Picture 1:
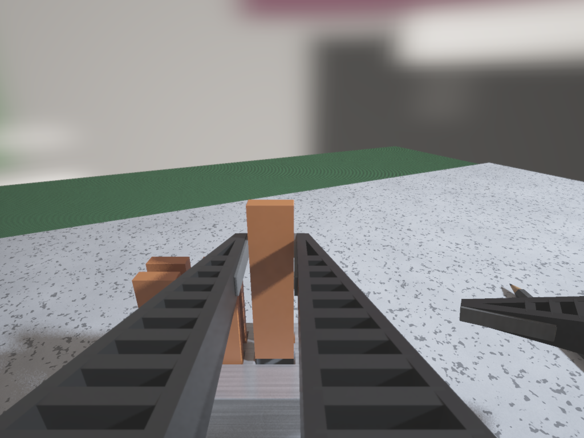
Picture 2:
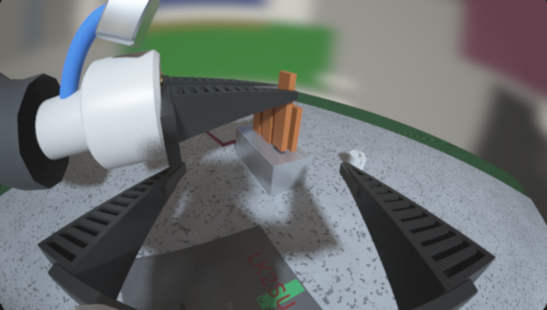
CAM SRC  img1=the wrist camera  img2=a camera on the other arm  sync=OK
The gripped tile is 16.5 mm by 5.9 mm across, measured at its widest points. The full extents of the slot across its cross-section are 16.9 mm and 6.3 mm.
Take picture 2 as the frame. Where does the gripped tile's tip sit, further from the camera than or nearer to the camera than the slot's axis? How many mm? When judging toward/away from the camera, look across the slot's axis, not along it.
nearer, 0.2 mm
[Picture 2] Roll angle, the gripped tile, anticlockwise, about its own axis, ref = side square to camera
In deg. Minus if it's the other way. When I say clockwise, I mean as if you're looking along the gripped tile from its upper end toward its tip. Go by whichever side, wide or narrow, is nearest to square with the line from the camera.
+35.1
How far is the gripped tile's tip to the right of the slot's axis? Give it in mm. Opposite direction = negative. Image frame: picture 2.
0.0
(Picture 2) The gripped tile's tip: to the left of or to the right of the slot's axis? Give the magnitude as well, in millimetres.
0.0 mm
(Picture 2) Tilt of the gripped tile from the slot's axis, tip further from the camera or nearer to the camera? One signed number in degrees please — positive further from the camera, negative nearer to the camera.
0.0
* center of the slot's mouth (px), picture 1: (274, 357)
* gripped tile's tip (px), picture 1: (274, 353)
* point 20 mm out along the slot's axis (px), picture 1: (273, 321)
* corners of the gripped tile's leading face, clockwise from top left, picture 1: (256, 348), (293, 348), (293, 359), (255, 359)
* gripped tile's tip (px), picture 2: (279, 147)
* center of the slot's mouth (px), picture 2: (278, 149)
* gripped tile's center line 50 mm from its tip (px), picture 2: (285, 95)
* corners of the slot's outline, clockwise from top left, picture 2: (271, 145), (277, 144), (286, 152), (280, 153)
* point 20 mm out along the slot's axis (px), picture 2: (281, 130)
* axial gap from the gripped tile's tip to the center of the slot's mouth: 2.2 mm
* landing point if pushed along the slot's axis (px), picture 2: (278, 149)
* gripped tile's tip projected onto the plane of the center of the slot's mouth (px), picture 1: (274, 357)
